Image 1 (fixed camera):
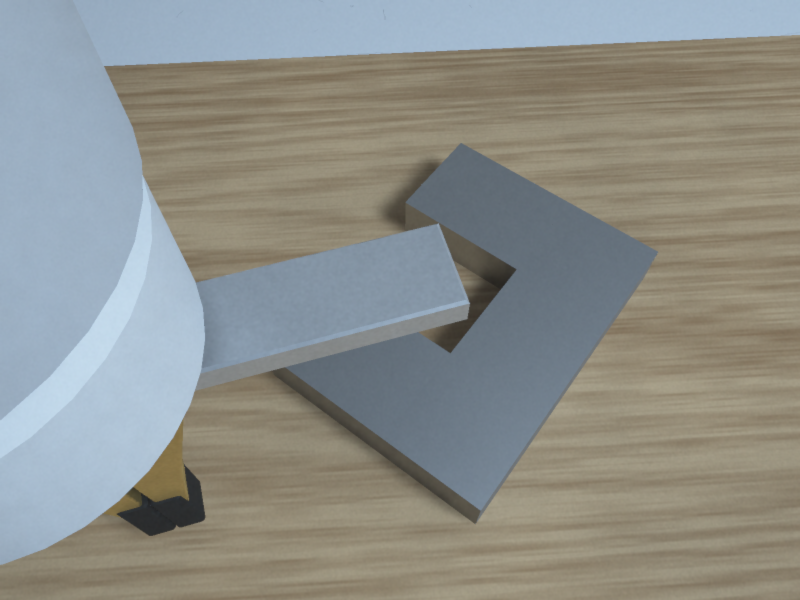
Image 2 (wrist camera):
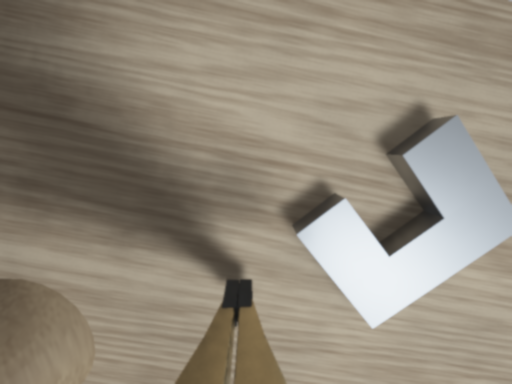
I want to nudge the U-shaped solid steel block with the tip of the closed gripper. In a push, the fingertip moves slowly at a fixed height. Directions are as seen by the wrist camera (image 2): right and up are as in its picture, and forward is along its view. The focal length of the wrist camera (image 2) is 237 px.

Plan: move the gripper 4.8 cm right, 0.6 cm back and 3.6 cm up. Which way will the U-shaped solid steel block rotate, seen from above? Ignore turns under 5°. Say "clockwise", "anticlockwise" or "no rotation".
clockwise
